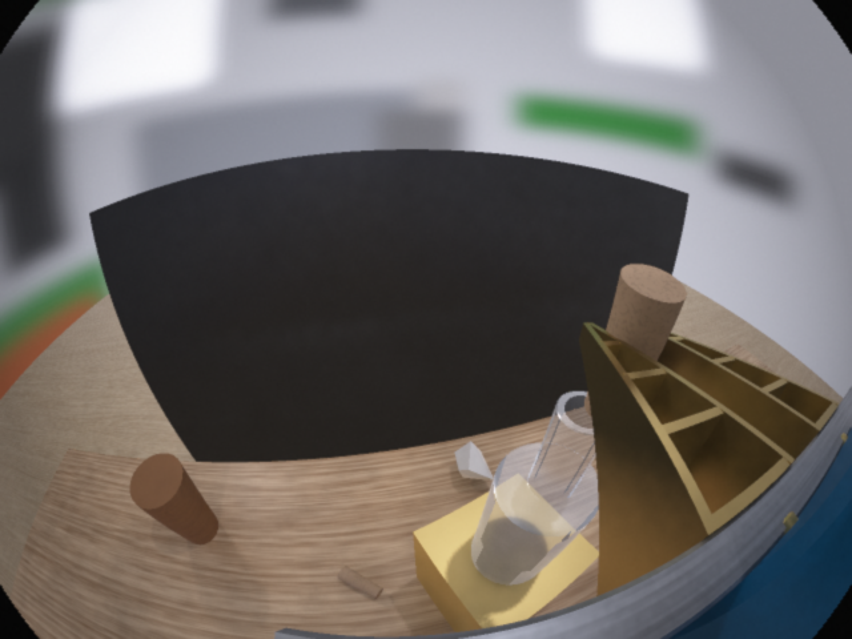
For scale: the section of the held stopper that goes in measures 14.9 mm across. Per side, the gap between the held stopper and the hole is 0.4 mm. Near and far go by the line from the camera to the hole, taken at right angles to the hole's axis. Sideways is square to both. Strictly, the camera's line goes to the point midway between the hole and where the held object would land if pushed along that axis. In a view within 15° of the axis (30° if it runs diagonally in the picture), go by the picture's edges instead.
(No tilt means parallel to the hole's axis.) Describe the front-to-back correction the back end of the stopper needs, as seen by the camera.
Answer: Leaning away from the camera

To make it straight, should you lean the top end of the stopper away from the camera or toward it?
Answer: away

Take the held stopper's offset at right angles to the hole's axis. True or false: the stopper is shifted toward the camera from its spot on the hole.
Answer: True

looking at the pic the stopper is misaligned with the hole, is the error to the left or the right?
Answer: to the right

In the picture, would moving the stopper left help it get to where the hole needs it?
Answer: Yes

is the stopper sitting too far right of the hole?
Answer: yes
